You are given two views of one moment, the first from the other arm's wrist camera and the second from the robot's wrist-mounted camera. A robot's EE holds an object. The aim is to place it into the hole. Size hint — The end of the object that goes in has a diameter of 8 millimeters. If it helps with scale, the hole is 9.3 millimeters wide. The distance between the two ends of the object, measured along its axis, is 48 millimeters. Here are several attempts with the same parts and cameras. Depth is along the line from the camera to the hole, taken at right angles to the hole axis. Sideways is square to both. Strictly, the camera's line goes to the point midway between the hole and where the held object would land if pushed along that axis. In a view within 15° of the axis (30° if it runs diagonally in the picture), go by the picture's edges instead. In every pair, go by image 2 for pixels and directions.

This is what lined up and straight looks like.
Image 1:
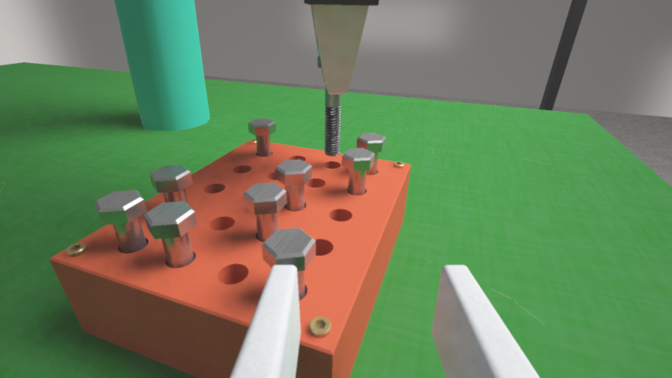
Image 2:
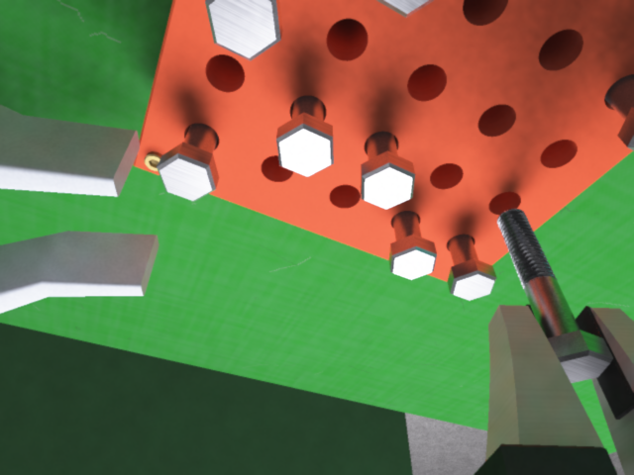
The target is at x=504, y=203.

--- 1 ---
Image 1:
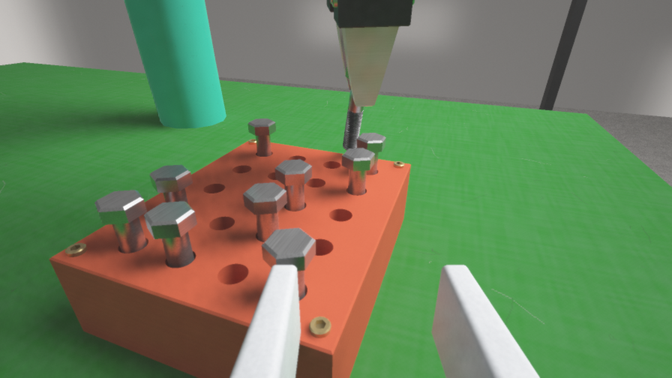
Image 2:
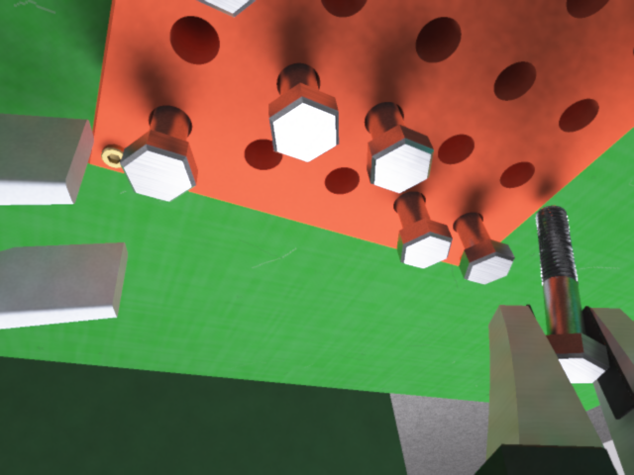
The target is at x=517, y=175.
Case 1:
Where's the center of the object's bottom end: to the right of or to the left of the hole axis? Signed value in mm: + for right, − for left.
2
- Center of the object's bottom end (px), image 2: x=551, y=214

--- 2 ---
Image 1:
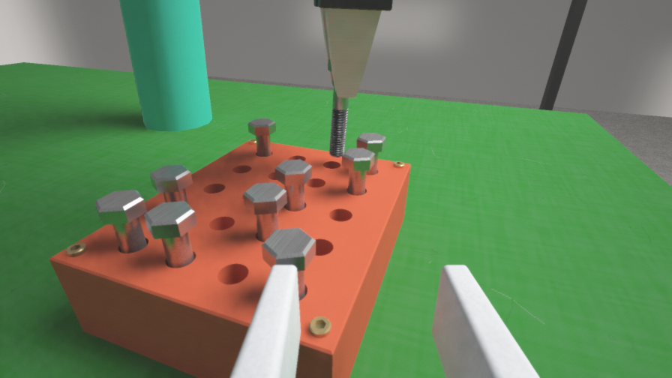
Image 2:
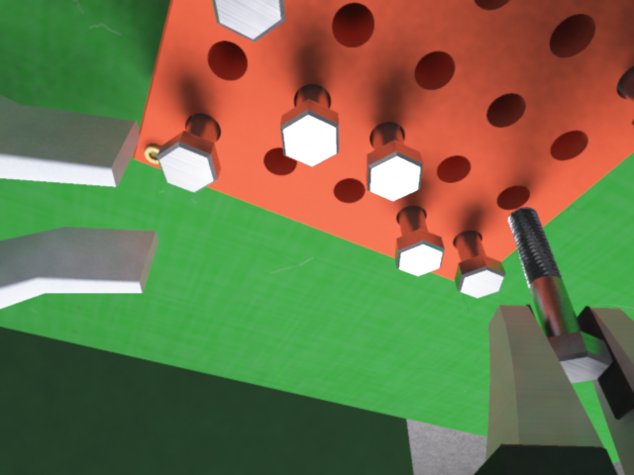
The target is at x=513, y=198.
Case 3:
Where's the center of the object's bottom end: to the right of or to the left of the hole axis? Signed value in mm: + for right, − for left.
0
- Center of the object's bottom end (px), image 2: x=522, y=216

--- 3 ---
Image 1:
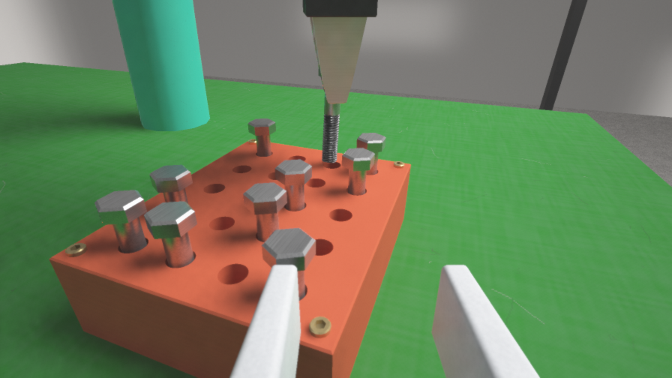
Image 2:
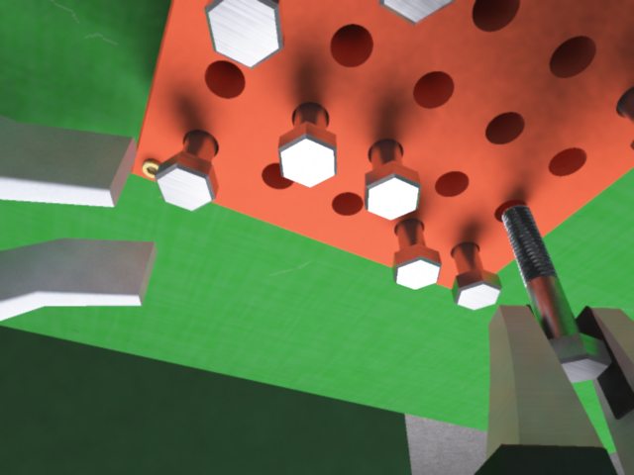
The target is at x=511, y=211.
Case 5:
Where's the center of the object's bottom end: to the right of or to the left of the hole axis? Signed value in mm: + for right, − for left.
1
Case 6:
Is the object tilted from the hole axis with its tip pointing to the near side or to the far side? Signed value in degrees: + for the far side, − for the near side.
-1.3
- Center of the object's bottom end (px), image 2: x=516, y=213

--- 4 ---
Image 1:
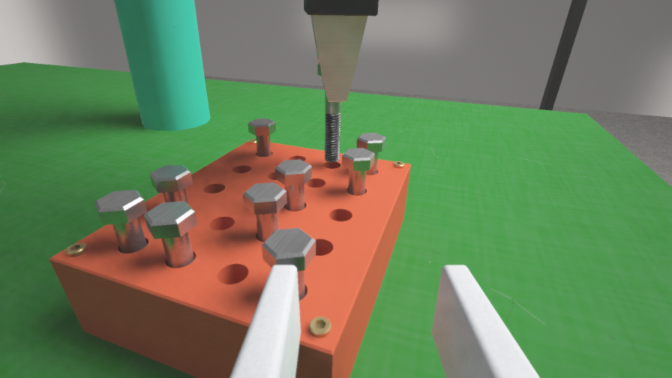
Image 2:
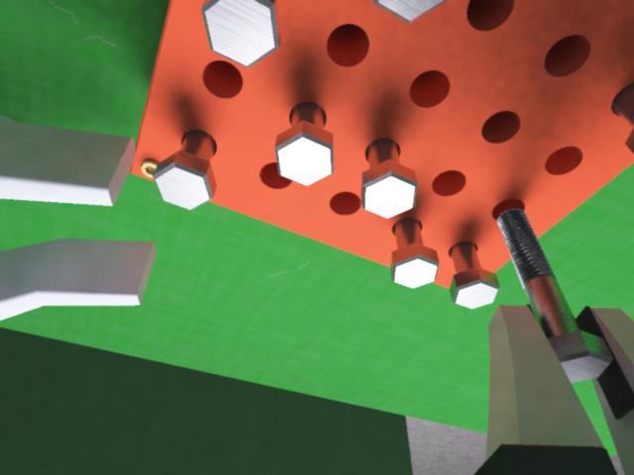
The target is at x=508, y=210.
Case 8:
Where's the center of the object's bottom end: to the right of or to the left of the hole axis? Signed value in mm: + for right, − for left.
0
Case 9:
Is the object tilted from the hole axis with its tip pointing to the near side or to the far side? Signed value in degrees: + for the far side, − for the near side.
0.0
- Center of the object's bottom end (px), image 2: x=511, y=217
